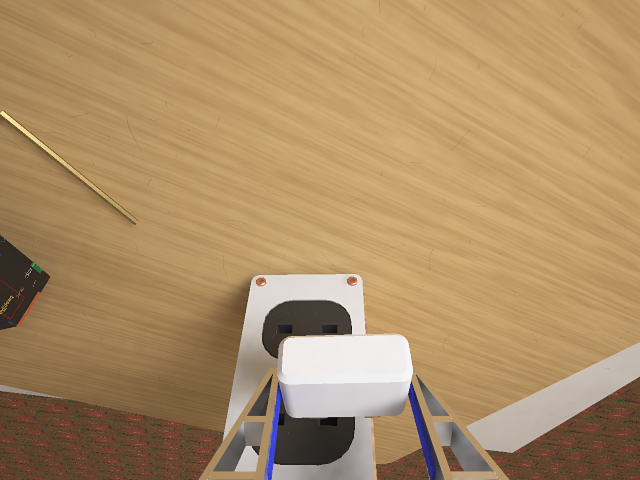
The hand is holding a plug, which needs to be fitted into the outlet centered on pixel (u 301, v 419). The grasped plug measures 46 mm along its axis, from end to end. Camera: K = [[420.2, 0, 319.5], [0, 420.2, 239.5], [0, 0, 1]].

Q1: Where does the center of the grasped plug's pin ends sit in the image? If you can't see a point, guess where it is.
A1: (344, 413)
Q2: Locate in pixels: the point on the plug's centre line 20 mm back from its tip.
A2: (344, 391)
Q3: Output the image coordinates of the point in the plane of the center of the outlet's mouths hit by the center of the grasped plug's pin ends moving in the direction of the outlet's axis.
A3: (344, 419)
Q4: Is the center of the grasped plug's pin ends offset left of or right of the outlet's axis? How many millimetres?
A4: 17.6 mm right
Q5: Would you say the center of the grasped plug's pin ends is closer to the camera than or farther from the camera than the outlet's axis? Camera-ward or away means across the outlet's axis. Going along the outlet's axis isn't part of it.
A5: Closer
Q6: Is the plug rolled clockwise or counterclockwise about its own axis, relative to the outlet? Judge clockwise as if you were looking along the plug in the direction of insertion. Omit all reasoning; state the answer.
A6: Counterclockwise
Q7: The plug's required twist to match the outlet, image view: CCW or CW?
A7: CW
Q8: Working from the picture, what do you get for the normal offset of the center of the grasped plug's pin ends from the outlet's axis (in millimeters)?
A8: 17.7
